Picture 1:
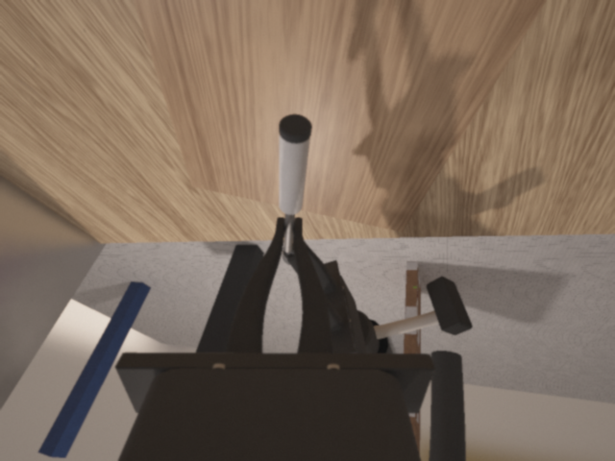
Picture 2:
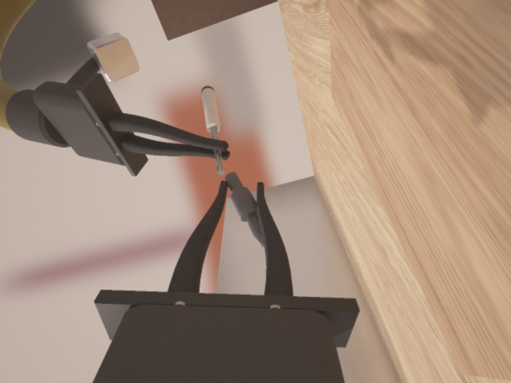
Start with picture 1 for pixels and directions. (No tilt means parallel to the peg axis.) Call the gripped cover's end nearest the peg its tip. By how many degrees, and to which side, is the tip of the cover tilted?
3° to the right
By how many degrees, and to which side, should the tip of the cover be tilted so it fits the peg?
3° to the left
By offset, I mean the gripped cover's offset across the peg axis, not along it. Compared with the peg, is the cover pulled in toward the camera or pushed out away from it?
Pushed out
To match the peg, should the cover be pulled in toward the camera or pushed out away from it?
Pulled in
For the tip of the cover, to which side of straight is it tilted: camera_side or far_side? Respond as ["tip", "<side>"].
["tip", "camera_side"]
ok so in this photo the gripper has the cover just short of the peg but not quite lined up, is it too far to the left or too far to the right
too far to the right
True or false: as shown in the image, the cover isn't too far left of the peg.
True
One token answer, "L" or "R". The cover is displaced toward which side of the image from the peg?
R
